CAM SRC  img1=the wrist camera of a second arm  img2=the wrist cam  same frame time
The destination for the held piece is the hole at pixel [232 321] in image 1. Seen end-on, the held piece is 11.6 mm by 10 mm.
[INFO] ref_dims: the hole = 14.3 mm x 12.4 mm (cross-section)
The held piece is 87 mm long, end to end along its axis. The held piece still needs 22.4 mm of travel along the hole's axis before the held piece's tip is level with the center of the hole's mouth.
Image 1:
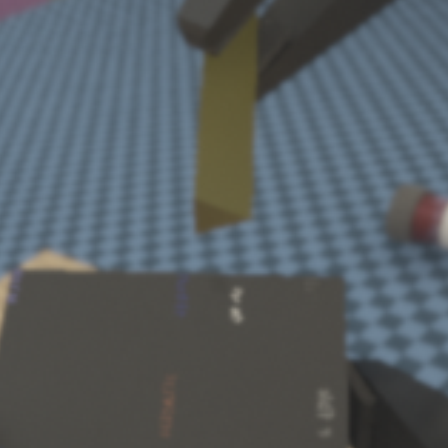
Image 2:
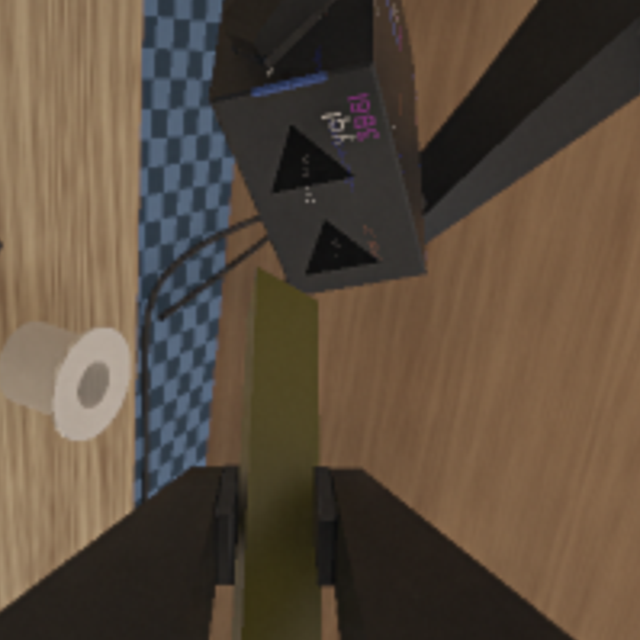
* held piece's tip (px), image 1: (213, 218)
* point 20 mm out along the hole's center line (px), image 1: (237, 211)
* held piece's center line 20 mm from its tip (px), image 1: (217, 125)
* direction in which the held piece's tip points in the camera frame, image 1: [-0.05, 0.89, -0.45]
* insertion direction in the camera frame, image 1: [-0.07, 0.88, -0.47]
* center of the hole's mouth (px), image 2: (305, 165)
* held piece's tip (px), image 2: (273, 295)
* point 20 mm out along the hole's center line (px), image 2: (301, 257)
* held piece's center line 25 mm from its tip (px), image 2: (270, 436)
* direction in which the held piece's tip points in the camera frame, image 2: [0.00, -0.82, 0.57]
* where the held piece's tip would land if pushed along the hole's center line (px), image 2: (281, 193)
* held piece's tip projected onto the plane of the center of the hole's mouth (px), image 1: (204, 336)

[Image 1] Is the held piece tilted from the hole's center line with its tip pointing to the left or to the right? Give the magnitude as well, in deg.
right, 1 degree

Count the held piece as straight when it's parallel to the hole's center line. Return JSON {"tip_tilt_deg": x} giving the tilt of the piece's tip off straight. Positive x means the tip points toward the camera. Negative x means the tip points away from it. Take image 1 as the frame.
{"tip_tilt_deg": -2}

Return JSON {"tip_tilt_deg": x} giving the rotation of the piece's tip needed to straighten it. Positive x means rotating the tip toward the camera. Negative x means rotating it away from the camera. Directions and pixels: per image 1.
{"tip_tilt_deg": 2}

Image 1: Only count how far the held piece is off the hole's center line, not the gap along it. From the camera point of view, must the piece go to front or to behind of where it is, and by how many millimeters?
To front, 6 mm

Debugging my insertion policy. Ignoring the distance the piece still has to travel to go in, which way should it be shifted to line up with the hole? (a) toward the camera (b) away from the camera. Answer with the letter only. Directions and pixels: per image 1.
a

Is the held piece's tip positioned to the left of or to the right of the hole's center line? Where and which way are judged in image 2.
left

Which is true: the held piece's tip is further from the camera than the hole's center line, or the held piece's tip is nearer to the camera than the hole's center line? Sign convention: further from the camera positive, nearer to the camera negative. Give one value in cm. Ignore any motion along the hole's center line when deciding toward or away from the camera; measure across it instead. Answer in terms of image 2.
+0.6
